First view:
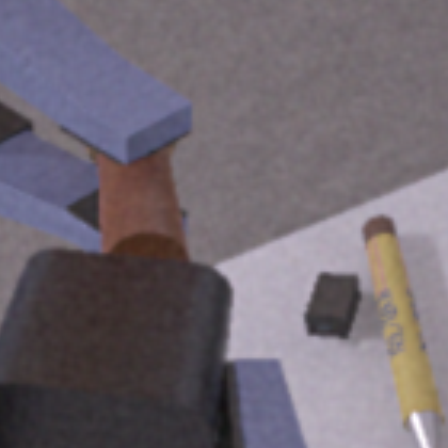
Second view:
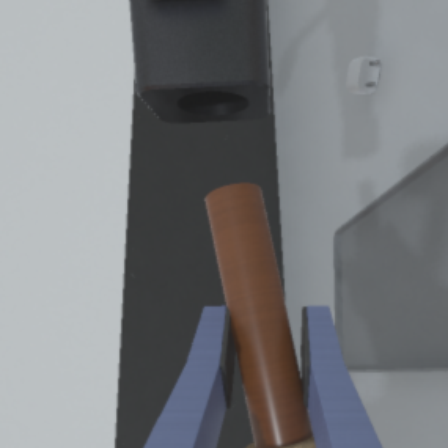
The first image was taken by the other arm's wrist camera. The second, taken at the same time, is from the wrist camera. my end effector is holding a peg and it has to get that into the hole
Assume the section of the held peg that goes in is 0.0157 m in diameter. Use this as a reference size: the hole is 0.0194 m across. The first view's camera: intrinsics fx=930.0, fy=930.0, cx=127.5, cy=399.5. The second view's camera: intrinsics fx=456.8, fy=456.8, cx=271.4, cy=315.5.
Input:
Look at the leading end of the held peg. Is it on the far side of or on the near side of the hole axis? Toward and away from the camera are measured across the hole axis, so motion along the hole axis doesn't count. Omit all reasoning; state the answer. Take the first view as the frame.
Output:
Far side
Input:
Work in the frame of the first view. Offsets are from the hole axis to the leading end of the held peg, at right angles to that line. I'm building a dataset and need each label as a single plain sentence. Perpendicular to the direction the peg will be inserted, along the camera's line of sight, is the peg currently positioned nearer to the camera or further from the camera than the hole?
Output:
It is positioned further from the camera.
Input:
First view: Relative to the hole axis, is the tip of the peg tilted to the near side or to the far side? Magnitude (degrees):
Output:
Near side, 12 degrees
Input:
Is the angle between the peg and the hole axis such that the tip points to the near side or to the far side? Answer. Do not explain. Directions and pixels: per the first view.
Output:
Near side
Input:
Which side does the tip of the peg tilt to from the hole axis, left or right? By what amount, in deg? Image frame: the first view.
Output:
Right, 10 degrees
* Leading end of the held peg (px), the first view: (147, 273)
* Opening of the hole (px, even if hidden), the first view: (117, 347)
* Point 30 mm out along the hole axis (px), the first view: (148, 233)
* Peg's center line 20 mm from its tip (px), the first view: (141, 223)
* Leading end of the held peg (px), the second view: (233, 195)
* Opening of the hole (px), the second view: (213, 104)
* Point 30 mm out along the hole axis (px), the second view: (220, 218)
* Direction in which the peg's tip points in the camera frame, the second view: [-0.21, -0.98, 0.08]
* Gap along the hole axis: 24 mm
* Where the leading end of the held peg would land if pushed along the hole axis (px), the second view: (228, 104)
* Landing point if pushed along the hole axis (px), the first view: (123, 367)
